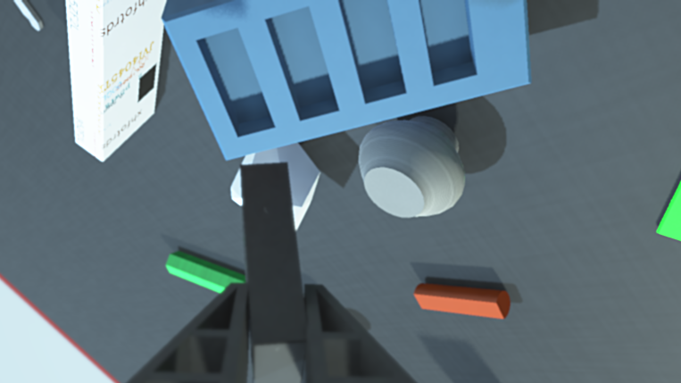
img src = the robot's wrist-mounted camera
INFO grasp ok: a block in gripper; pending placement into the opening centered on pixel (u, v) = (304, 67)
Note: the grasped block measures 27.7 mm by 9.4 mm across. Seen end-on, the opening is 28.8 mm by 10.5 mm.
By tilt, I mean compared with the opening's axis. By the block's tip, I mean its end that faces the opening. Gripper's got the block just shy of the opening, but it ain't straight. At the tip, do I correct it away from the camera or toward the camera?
Away
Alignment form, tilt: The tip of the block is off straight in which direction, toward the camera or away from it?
The tip is off straight by 15.4° toward the camera.
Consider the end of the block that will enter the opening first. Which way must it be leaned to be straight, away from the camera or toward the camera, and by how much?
Away from the camera, 15.4°
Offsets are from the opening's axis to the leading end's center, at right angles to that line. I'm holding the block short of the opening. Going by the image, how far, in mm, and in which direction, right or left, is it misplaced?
8.9 mm, left
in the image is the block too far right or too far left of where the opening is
too far left
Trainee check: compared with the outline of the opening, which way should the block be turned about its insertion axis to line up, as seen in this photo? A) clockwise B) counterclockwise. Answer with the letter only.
B
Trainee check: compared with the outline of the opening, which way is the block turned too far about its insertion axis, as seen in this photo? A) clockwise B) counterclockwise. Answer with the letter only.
A
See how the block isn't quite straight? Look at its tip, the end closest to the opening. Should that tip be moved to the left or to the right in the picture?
Right
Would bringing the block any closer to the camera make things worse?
No
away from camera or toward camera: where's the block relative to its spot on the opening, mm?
away from camera, 11.4 mm
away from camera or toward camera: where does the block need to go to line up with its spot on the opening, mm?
toward camera, 11.4 mm
